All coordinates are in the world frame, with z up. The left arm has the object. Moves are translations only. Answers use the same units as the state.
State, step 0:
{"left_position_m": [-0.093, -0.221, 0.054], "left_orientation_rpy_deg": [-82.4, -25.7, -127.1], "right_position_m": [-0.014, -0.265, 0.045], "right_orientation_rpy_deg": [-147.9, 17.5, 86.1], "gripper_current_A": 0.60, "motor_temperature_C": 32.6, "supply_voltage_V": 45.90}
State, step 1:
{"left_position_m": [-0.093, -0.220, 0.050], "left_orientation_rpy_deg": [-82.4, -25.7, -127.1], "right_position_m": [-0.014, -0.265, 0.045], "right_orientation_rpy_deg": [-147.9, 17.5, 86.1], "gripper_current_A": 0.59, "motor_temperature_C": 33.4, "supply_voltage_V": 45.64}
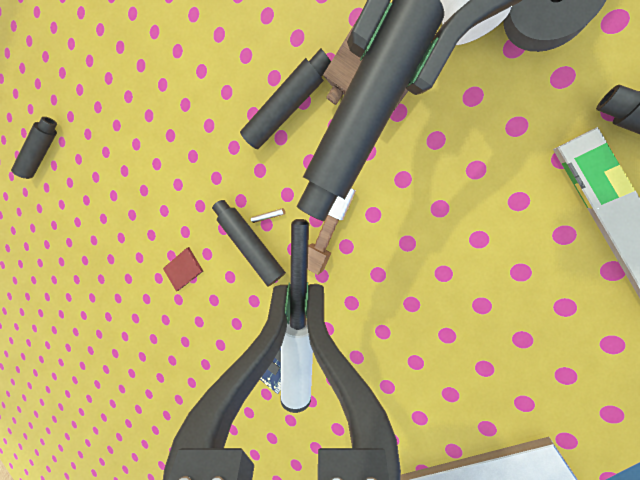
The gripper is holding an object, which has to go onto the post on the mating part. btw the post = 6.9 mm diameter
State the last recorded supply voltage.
45.64 V
